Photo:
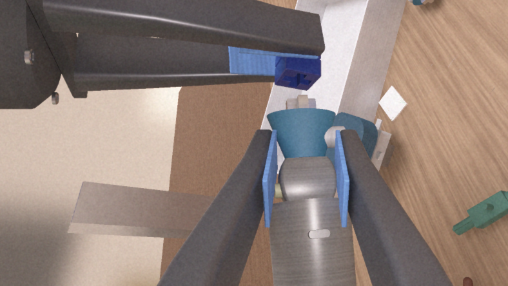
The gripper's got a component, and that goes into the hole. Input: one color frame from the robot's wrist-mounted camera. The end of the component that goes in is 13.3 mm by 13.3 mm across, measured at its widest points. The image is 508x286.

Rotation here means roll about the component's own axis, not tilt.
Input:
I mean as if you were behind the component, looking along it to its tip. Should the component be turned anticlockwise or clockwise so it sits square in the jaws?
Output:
anticlockwise
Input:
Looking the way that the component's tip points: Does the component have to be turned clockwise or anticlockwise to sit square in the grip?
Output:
anticlockwise
